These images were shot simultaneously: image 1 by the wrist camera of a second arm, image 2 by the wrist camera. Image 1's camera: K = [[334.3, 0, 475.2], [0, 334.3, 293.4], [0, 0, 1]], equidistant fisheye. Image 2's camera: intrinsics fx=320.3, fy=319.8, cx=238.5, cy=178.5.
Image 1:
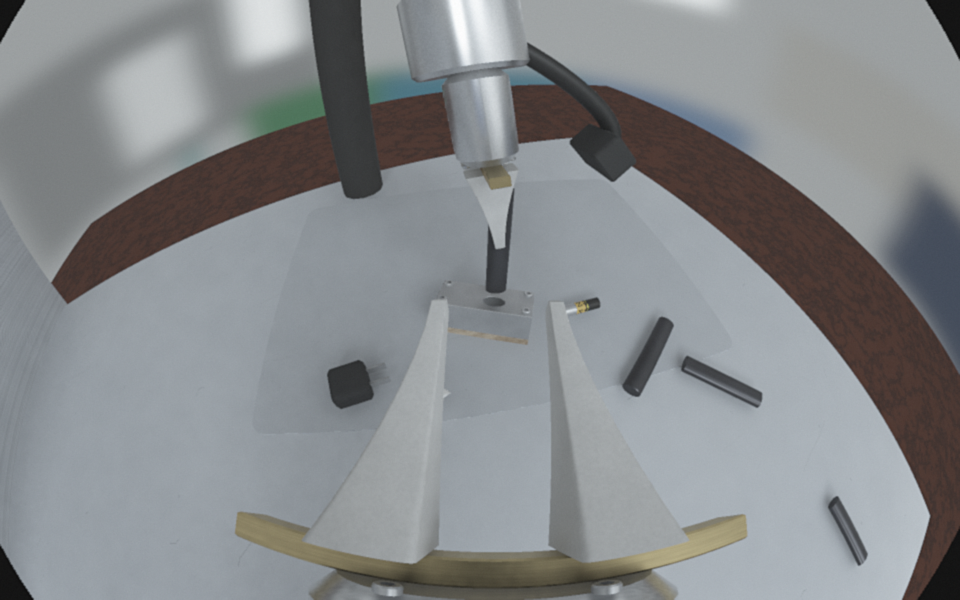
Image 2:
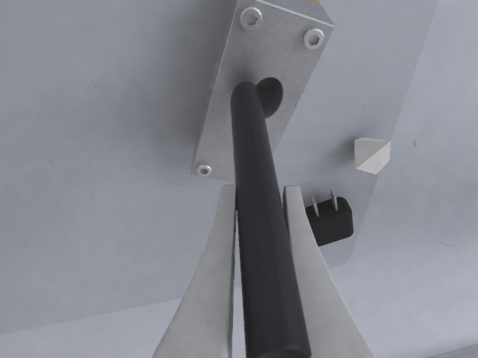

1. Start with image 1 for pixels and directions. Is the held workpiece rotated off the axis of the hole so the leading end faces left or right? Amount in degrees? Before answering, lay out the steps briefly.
Leading end at (495, 289)
30 mm back along its center line: (497, 258)
If it were straight, that would be at (498, 257)
The difference has a component of 0.2 px left
At about 1.34 px/mm, that's 0.2 / 1.34 = 0.1 mm
Its tail end leans asin(0.1 / 30) = 0° that way
Answer: 0 degrees

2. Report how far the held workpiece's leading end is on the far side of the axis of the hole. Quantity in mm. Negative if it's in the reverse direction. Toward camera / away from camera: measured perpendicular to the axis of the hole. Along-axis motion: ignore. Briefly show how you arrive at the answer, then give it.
Image 1: leading end at (495, 289), hole at (494, 301)
Image 2: leading end at (245, 102), hole at (265, 99)
Let g be the gap along the axis, d the offset away from image 1's camera, and s the offset to the right in image 1
s ≈ 0.7 mm
In image 1 it looks 9.5 mm out along the axis: 0.79 g + 0.62 d = 9.5
In image 2 it looks -7.2 mm across the axis (right is positive): -0.94 d + 0.34 s = -7.2
Solving: g = 5.8 mm, d = 7.9 mm
Answer: 7.9

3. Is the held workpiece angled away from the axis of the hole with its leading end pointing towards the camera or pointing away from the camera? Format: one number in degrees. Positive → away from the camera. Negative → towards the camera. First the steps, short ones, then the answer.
If it were straight, the held workpiece would be seen about 54° from end-on
It's seen about 51° from end-on
Its tail end leans 54 - 51 = 3° towards the camera, so its leading end points away from the camera
Answer: 3

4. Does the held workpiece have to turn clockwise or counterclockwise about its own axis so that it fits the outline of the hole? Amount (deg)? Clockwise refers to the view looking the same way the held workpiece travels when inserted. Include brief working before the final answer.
Across its leading end, its midline runs from (486, 290) to (505, 289)
Matched to the hole, that would run from (486, 288) to (505, 291)
So it's rolled about 18° counterclockwise
Answer: 18 degrees clockwise

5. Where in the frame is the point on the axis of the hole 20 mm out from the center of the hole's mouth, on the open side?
(495, 280)

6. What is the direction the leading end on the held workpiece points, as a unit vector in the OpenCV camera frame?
[-0.02, 0.77, 0.64]

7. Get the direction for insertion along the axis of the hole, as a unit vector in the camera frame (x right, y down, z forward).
[-0.02, 0.80, 0.60]

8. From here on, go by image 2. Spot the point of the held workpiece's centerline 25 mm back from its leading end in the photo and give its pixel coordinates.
(251, 144)

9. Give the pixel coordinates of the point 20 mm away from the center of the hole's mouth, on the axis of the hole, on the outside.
(269, 129)

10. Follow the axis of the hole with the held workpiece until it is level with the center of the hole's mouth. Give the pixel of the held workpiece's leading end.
(245, 94)

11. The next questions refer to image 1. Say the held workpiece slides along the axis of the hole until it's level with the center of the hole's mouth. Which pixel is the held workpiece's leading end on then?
(495, 295)
